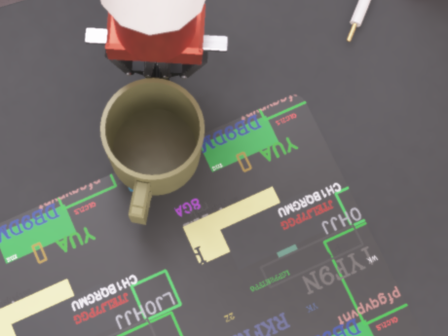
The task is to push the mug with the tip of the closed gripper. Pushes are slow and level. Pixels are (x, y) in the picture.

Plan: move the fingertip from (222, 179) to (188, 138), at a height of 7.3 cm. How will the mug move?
It slides, and turns counterclockwise by about 20° (seen from above).
